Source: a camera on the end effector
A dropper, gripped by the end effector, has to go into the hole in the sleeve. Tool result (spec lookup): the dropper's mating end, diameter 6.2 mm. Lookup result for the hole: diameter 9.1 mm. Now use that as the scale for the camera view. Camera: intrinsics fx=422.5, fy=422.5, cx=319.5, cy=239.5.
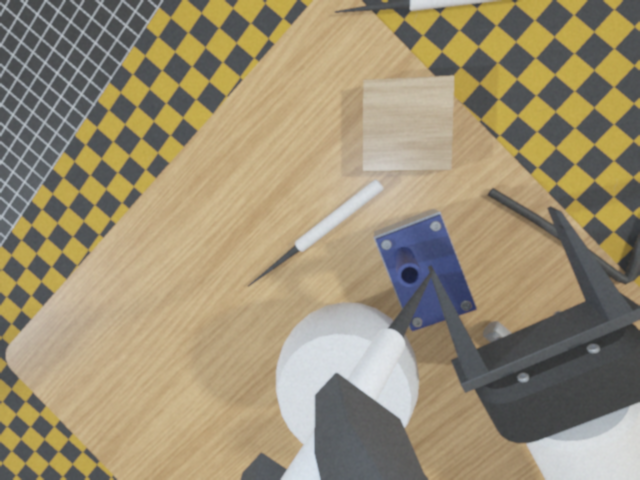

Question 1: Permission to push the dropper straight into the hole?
No. Swing the dropper's tail end 20° right and 13° up in the image, pivoting on its tip. Shift the dropper 5.7 mm left and 10.2 mm down in the image. Then slide it straight in.
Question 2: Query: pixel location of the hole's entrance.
(409, 275)
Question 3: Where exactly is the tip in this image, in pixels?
(431, 273)
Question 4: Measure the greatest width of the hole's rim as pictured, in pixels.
18
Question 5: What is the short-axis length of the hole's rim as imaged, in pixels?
17
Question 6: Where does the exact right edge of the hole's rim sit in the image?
(418, 275)
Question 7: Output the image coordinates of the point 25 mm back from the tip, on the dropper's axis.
(414, 301)
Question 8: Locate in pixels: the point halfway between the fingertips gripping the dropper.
(320, 446)
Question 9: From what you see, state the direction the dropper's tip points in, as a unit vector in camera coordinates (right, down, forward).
[0.46, -0.35, 0.82]
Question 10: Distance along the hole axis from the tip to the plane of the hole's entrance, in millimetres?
Hard to tell when looking along the axis: about 25 to 48 mm. A look from the side would help.
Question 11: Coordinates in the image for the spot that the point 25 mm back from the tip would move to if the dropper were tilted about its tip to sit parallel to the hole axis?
(439, 288)
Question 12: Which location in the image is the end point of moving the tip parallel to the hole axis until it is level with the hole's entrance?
(421, 256)
